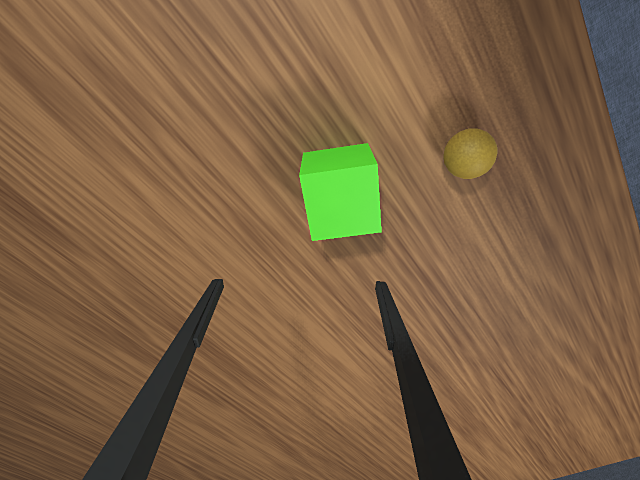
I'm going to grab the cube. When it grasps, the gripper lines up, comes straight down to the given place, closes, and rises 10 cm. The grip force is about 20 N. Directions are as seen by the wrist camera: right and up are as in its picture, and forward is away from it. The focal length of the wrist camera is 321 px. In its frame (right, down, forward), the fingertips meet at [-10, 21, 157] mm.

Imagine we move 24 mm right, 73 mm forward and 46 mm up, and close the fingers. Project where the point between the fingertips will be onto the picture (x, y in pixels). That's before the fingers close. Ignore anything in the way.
[340, 205]

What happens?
The fingers miss it, and close on air.

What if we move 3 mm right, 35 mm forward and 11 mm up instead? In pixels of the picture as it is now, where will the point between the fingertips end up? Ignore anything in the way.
[308, 257]

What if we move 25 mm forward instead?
[302, 277]

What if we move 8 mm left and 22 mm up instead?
[283, 238]

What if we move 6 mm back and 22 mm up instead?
[298, 237]

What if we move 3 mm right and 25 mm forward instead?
[306, 277]

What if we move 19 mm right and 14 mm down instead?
[338, 311]

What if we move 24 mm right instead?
[348, 283]

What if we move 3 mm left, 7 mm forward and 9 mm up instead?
[295, 265]
